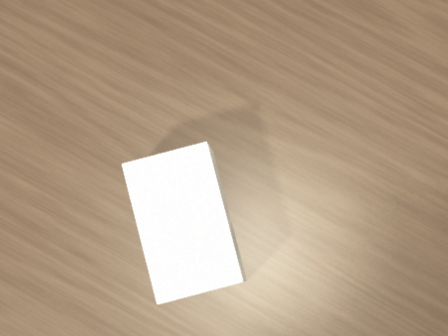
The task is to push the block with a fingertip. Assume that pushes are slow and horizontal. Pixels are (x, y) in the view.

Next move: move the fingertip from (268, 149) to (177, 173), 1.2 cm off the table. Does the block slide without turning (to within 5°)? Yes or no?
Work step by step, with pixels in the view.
In the view, it goes mostly left.
The center of mass is at (186, 224).
The push's line passes above the center of mass.
Pushing left, above the center of mass, turns it counterclockwise.
Answer: No
